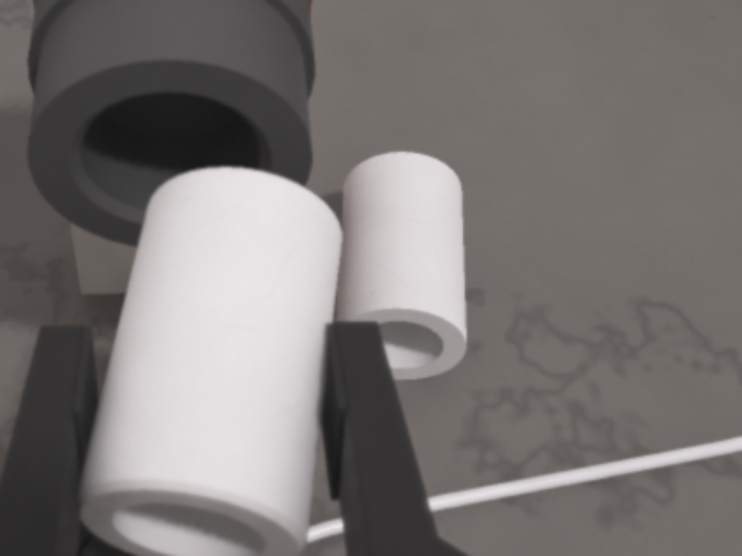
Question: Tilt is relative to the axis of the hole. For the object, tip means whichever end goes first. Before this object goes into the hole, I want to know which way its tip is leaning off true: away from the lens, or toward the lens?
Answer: Toward the lens
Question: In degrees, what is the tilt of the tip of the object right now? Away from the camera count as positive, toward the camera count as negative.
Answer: -3.8°
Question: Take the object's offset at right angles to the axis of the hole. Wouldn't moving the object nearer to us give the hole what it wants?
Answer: No
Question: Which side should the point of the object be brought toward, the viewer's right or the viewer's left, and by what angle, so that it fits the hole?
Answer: The viewer's left, 10.1°
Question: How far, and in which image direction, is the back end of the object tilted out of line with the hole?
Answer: 10.1° to the left
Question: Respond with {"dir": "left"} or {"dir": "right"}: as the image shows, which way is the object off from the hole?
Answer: {"dir": "right"}
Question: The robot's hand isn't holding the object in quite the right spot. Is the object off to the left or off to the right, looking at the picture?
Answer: It's off to the right.
